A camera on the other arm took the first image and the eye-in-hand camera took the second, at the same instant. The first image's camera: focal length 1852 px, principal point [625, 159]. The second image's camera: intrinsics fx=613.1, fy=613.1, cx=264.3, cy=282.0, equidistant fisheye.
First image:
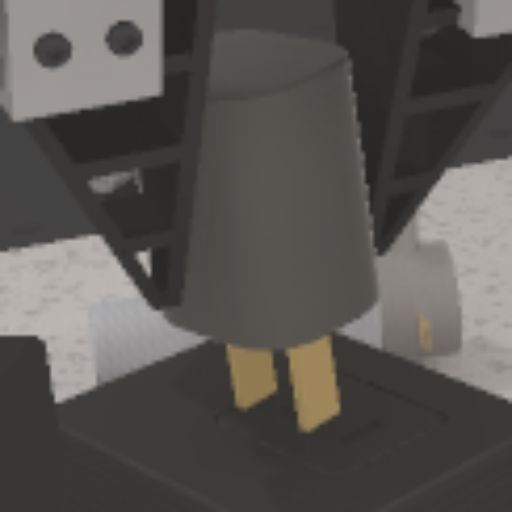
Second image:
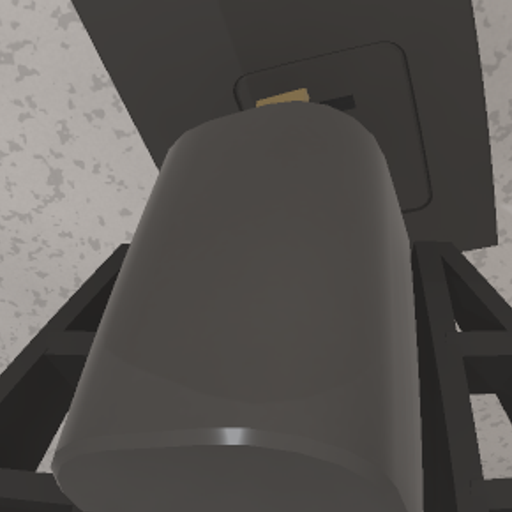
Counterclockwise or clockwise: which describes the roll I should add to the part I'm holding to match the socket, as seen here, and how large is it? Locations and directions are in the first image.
Clockwise, 3.2°.

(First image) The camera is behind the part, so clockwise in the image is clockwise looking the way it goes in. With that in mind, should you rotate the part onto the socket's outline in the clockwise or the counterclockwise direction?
Rotate it in the clockwise direction.

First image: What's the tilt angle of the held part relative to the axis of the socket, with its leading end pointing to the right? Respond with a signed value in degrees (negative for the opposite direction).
3.6

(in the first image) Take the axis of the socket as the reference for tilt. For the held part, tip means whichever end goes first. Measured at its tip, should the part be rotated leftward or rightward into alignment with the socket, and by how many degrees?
Leftward, 3.6°

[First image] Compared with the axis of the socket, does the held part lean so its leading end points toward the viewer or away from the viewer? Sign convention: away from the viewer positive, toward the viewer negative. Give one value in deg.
0.8

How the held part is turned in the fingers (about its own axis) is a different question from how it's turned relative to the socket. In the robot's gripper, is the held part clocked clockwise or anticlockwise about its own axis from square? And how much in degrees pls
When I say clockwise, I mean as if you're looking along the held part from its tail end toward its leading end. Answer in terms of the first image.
18.4 degrees anticlockwise

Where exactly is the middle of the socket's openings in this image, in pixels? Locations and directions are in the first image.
[331, 418]

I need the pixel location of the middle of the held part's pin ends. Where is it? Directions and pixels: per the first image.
[288, 411]

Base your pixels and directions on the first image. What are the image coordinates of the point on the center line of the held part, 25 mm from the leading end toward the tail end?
[262, 248]

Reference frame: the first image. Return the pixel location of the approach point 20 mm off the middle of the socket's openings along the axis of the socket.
[321, 287]

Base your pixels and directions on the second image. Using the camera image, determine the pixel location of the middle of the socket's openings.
[340, 146]

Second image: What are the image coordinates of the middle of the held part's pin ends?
[300, 139]

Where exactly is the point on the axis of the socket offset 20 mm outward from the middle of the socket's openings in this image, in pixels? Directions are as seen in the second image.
[347, 249]

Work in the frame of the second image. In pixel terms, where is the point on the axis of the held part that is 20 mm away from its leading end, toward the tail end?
[287, 242]

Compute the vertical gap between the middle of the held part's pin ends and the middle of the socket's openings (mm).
1.7

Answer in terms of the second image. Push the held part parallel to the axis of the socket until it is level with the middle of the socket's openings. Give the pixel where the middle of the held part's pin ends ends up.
[300, 131]

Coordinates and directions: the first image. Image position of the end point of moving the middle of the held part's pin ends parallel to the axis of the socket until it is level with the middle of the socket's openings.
[289, 422]
